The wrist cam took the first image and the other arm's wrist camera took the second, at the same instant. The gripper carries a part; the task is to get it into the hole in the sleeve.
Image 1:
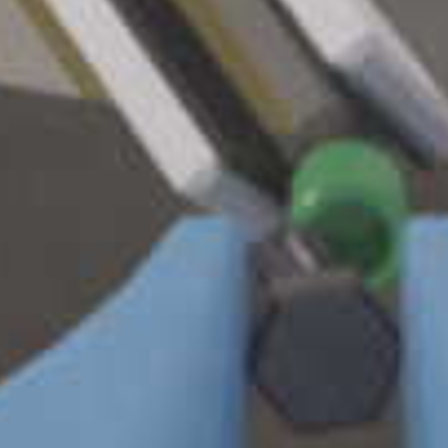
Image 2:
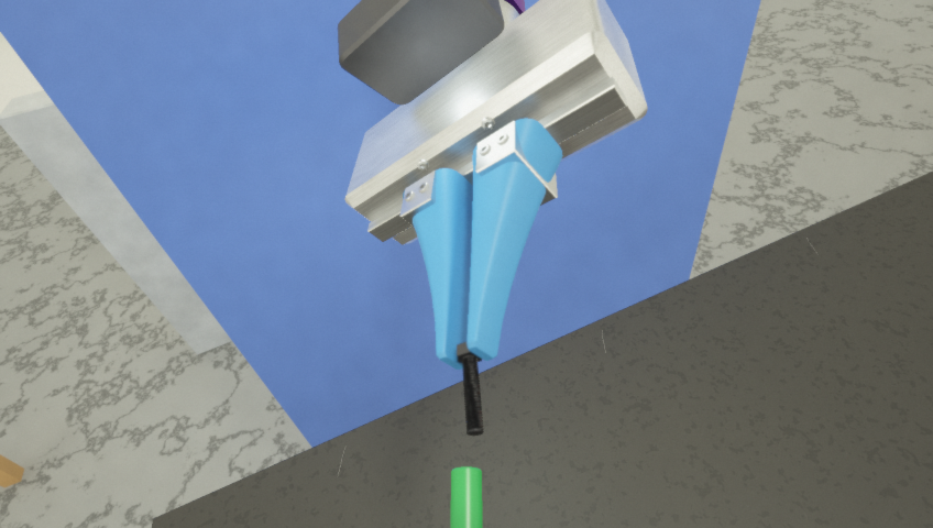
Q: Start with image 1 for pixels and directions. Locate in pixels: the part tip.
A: (292, 258)
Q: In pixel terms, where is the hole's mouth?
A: (350, 241)
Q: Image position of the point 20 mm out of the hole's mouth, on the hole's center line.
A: (353, 307)
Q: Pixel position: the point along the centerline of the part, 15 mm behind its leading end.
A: (310, 310)
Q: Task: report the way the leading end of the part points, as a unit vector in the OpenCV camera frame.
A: [-0.08, -0.22, 0.97]
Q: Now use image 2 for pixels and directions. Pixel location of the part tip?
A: (475, 433)
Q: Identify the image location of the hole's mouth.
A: (466, 469)
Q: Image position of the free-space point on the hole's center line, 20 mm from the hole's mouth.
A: (466, 398)
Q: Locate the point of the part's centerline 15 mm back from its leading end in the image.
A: (471, 382)
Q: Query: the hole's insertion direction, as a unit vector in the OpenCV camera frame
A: [0.00, 0.83, -0.56]
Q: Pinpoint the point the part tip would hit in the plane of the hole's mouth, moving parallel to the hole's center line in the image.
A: (475, 467)
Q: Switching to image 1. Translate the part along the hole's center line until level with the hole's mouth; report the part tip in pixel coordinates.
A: (294, 231)
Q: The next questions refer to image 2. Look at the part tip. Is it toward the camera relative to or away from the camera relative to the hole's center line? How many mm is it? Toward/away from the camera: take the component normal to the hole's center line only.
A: 2.9 mm toward
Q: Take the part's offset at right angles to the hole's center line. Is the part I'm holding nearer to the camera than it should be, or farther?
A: It's nearer than it should be.
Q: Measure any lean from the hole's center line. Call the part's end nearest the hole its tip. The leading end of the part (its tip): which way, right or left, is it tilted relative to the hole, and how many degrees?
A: Right, 4°
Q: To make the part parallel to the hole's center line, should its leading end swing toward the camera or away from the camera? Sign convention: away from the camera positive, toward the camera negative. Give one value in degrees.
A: 3
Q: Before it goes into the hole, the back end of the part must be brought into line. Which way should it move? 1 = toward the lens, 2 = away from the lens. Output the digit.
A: 1
